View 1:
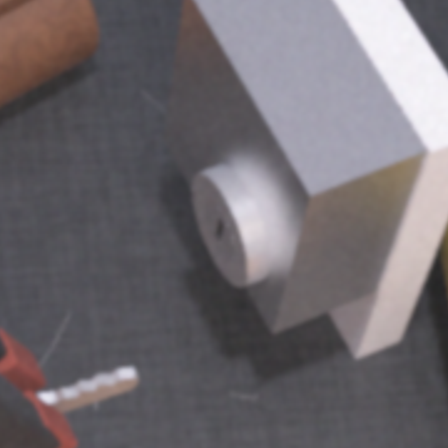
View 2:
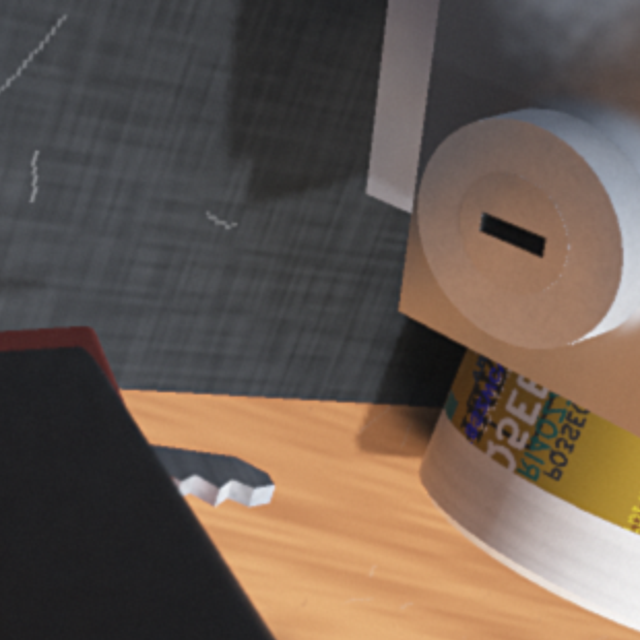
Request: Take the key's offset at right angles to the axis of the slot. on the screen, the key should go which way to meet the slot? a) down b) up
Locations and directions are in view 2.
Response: b
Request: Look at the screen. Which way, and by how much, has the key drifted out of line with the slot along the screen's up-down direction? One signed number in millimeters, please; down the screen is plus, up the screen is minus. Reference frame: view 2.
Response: +18.5 mm
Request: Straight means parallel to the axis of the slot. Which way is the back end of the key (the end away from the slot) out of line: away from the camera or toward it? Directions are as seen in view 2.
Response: Away from the camera
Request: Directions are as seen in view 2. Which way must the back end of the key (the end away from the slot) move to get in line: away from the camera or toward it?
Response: Toward it
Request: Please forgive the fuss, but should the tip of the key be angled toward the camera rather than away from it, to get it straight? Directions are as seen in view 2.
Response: No
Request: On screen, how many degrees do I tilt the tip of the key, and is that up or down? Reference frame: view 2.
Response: 25.6°, up
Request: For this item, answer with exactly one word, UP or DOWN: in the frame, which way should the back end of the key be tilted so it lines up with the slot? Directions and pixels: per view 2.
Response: DOWN
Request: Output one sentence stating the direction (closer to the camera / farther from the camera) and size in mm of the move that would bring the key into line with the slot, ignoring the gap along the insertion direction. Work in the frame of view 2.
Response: Move it 16.5 mm closer to the camera.
